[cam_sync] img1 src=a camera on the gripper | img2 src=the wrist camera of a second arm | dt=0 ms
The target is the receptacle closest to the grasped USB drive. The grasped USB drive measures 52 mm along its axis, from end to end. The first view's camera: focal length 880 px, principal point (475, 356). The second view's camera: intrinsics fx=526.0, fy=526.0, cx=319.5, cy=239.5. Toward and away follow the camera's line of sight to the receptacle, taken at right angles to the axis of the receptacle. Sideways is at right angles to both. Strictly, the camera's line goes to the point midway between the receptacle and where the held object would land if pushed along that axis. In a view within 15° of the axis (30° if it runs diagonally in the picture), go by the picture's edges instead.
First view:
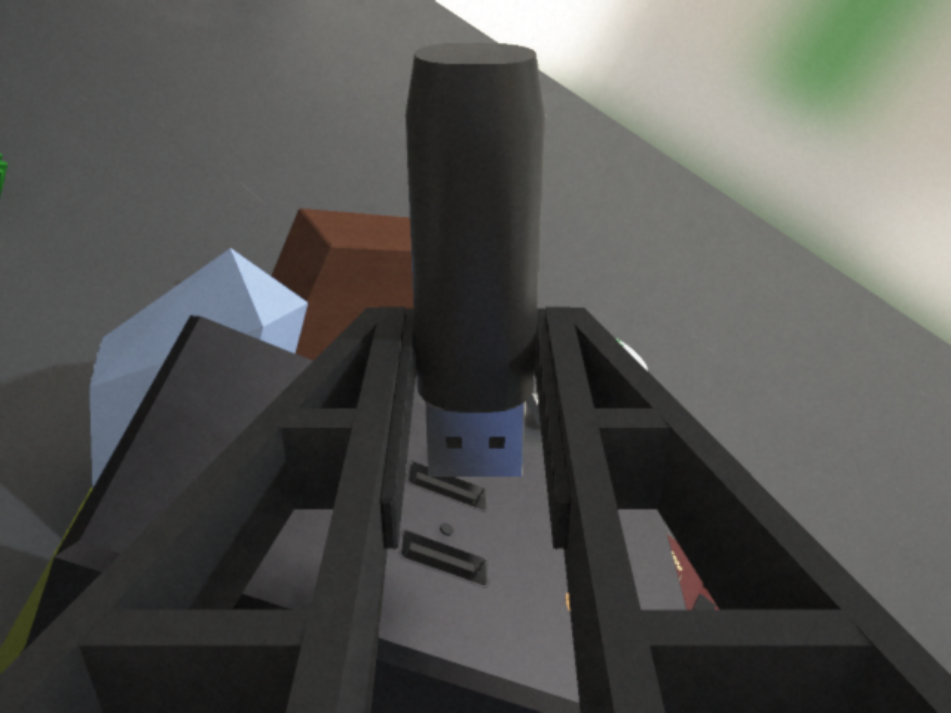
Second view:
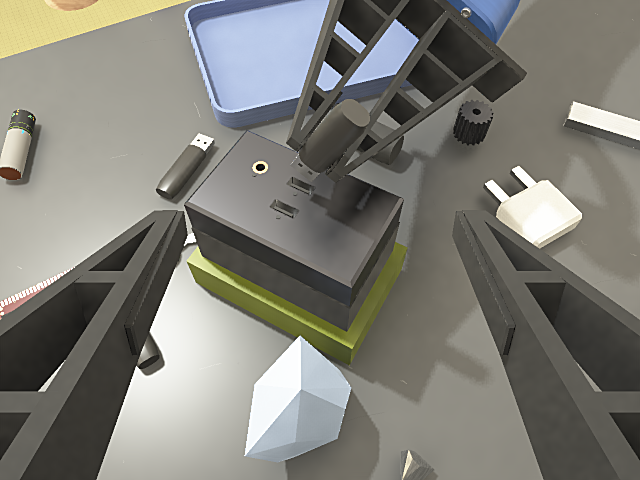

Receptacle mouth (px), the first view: (444, 558)
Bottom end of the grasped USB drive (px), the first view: (475, 466)
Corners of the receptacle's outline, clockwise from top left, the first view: (403, 529), (486, 559), (486, 586), (400, 556)
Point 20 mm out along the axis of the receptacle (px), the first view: (513, 453)
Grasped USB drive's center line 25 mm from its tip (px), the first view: (475, 294)
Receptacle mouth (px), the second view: (300, 185)
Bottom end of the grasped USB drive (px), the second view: (303, 170)
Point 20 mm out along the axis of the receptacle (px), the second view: (299, 157)
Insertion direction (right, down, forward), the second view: [0.00, 0.52, 0.86]
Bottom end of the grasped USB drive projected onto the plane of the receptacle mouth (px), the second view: (303, 190)
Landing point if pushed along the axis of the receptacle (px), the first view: (427, 542)

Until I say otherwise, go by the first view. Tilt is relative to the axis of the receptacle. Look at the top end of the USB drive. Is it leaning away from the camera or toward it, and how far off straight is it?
Toward the camera, 10 degrees

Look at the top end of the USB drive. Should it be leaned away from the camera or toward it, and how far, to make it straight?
Away from the camera, 10 degrees

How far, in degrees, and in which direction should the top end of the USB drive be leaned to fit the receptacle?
24° to the right

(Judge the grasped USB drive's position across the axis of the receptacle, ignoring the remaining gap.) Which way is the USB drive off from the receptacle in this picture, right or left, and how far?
Left, 3.1 mm

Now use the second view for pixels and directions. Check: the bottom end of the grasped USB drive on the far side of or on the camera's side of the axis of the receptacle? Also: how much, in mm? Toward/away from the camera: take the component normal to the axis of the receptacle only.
2.9 mm to the camera's side

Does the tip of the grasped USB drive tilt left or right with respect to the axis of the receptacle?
Left

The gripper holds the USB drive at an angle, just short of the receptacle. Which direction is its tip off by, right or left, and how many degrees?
Left, 22 degrees
